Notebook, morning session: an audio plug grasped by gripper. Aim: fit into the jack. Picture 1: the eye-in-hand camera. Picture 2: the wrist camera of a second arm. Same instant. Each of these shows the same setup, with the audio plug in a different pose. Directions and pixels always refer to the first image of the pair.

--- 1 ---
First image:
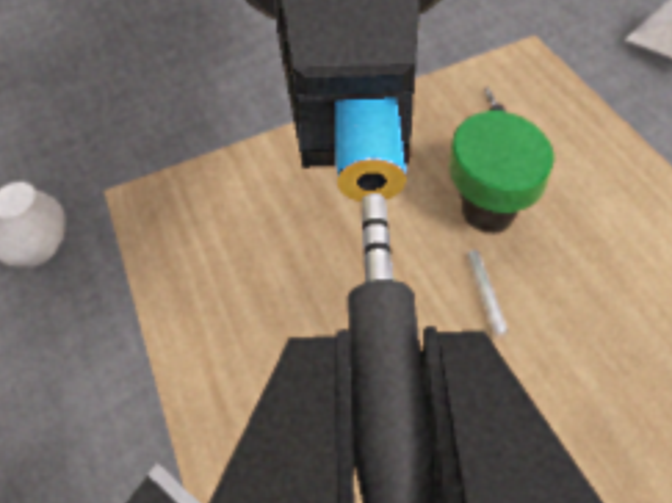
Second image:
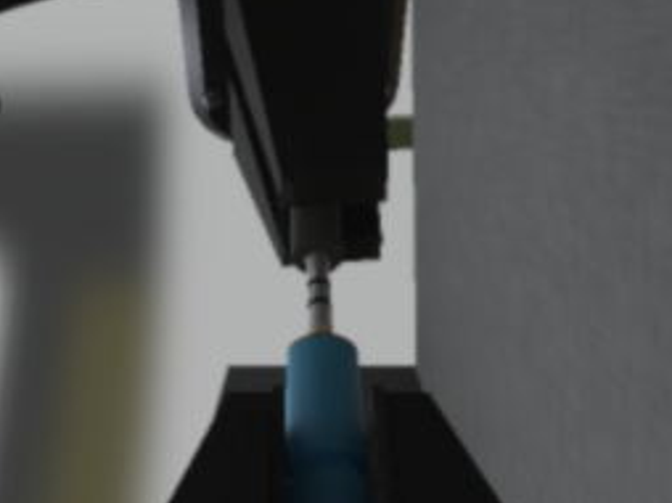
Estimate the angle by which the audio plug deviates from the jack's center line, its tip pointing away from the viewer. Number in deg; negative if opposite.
0.2
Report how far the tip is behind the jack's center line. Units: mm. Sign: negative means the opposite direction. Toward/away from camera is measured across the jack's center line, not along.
-0.1

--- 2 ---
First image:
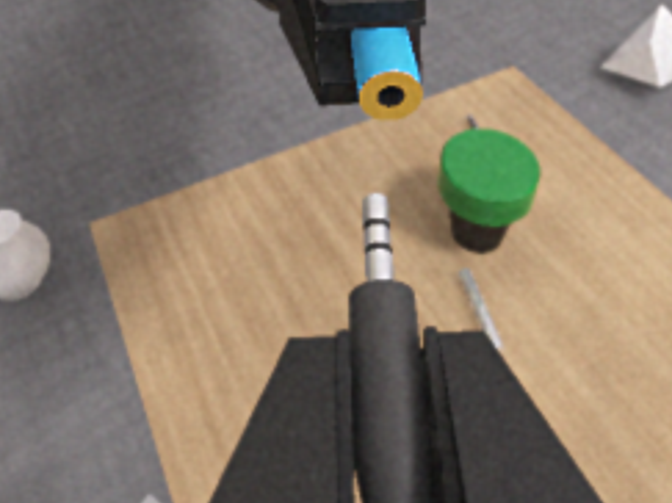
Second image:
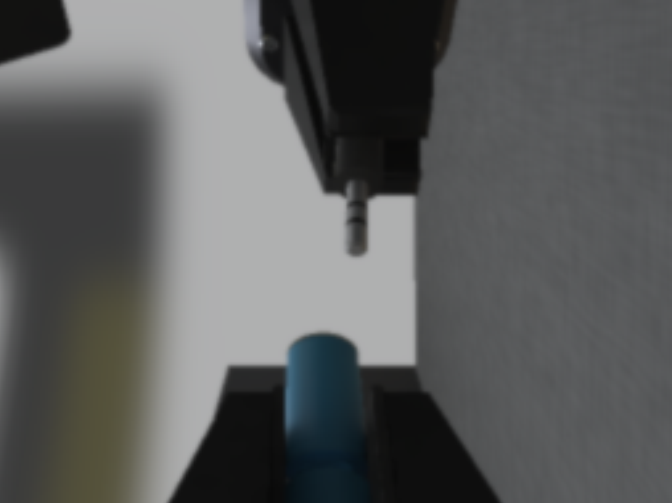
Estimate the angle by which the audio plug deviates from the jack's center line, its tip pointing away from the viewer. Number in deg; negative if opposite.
-5.4
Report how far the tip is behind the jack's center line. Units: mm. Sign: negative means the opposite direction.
4.8

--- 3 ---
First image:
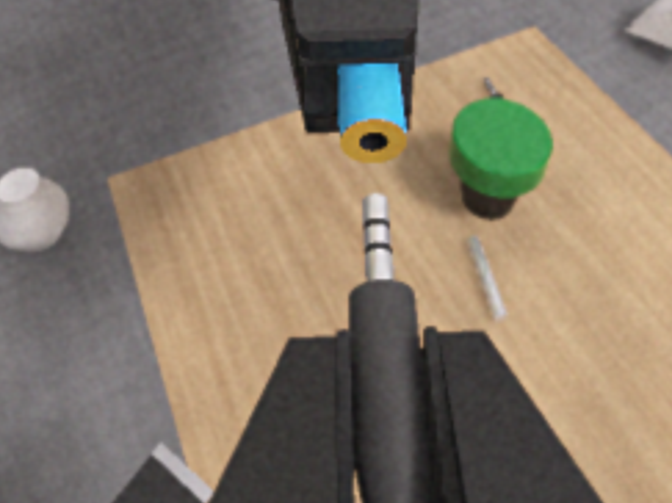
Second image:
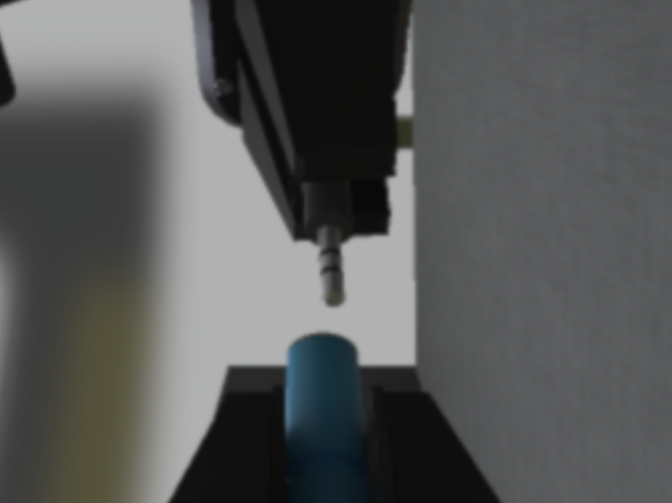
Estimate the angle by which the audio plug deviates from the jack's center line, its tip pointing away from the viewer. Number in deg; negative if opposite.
0.0
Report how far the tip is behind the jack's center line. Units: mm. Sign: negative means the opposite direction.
1.8

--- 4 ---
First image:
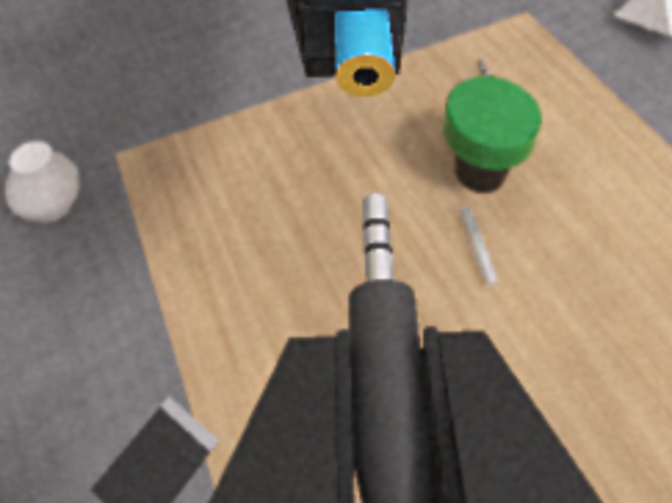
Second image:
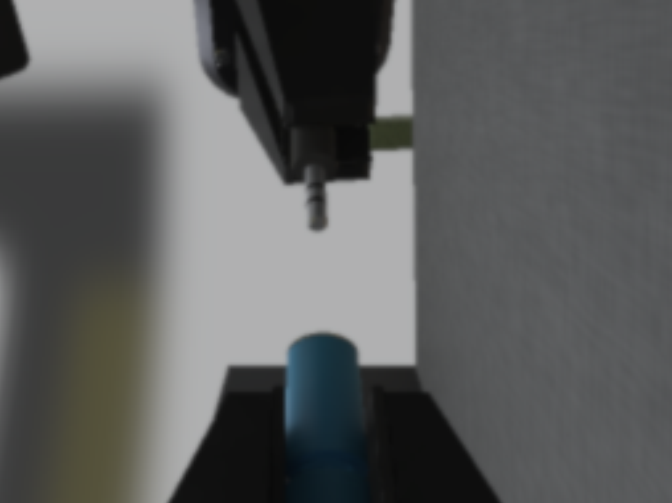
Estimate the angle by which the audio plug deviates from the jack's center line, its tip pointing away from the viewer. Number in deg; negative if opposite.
0.0
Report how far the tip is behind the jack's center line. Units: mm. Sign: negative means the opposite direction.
0.0
